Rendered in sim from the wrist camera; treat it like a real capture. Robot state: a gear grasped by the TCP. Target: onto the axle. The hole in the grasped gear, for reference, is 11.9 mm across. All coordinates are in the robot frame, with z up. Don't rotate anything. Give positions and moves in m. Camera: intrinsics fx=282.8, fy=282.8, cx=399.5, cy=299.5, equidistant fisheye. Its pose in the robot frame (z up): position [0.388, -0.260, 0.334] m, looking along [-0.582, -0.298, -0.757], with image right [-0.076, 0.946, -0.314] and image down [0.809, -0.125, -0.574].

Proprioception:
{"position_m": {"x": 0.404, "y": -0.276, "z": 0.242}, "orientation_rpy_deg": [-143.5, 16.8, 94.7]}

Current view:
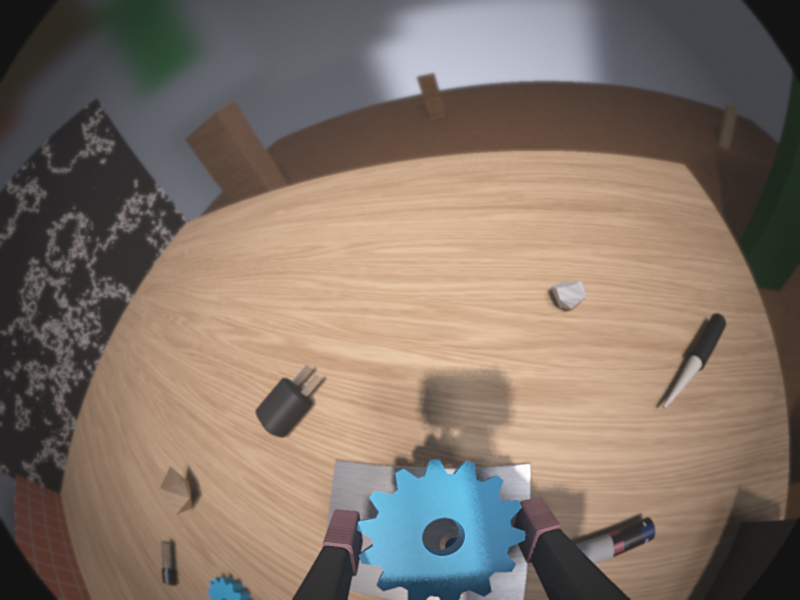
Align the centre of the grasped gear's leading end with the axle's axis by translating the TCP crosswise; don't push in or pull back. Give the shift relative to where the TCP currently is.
{"x": 0.006, "y": 0.004, "z": 0.000}
